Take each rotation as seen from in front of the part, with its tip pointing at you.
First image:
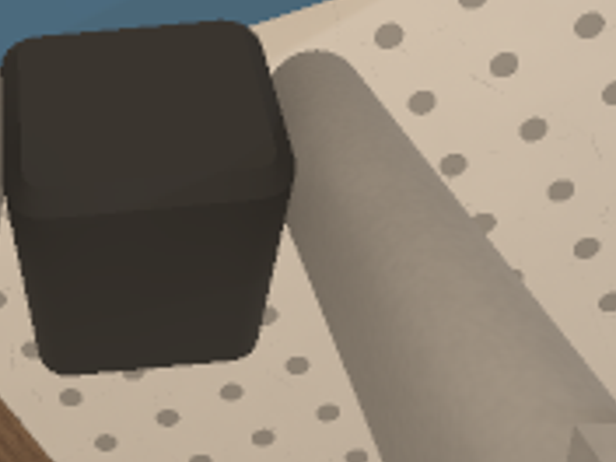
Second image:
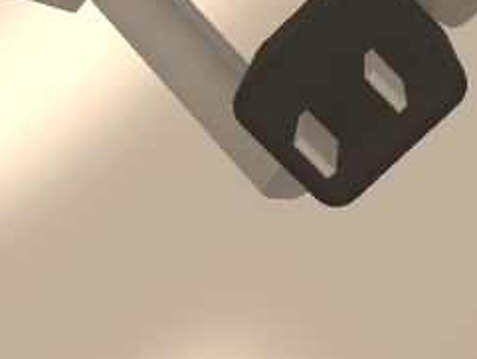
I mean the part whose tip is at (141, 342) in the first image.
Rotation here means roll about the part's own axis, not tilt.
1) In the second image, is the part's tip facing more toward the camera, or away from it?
Toward

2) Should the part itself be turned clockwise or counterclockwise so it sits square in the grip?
Counterclockwise

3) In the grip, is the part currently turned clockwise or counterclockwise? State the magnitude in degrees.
Clockwise, 4 deg
